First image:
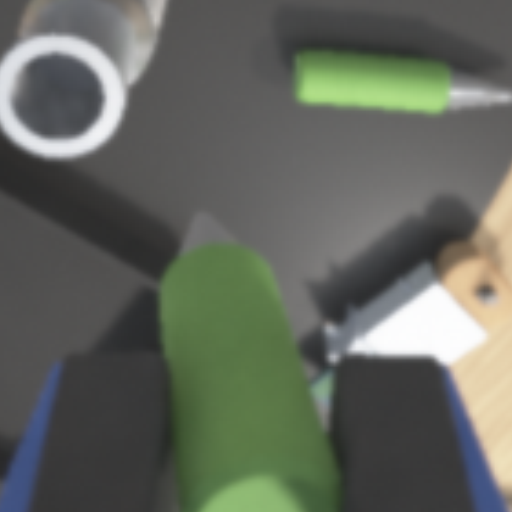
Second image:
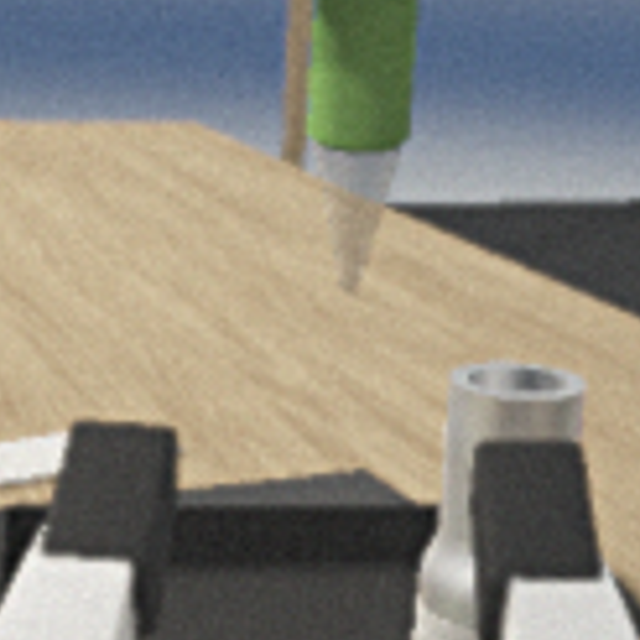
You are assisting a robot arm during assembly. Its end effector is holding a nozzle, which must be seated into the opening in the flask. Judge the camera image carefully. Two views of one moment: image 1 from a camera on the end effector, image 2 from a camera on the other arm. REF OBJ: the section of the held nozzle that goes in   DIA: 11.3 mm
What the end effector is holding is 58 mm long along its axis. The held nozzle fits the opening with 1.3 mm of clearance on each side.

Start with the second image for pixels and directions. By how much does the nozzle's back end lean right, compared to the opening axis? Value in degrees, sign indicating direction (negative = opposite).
+1.0
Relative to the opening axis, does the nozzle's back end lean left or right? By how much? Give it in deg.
1.0° right
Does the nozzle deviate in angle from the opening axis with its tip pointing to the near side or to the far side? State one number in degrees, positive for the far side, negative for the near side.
+8.3
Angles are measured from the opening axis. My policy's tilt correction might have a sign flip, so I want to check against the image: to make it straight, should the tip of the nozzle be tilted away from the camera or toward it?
The tip should be tilted toward the camera.
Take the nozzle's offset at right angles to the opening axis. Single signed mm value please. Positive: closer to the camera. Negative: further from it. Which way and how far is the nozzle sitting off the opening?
7
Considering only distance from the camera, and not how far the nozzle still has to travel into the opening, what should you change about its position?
Move it farther from the camera
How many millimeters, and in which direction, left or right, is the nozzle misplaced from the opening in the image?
23 mm, left
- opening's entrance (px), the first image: (56, 97)
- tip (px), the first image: (202, 219)
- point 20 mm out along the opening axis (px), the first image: (28, 158)
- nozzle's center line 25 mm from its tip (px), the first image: (221, 311)
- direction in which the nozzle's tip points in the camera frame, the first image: [-0.13, -0.60, 0.79]
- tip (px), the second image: (348, 290)
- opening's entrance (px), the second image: (517, 380)
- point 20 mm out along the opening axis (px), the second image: (528, 235)
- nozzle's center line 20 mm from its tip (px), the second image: (358, 143)
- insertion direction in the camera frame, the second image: [-0.05, 0.99, 0.12]
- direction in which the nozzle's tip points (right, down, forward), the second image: [-0.05, 0.96, 0.26]
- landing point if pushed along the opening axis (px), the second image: (343, 384)
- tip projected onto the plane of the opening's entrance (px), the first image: (204, 176)
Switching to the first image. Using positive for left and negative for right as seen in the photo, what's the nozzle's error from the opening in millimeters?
-23 mm
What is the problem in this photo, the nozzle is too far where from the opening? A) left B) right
B
